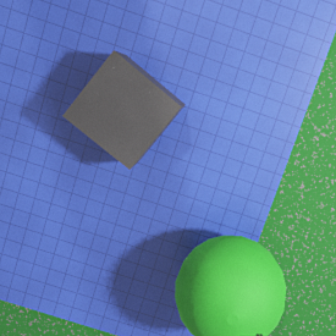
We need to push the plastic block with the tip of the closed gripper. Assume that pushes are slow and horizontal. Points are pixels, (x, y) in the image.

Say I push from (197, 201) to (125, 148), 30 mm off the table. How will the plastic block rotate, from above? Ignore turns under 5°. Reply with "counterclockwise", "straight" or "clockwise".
clockwise
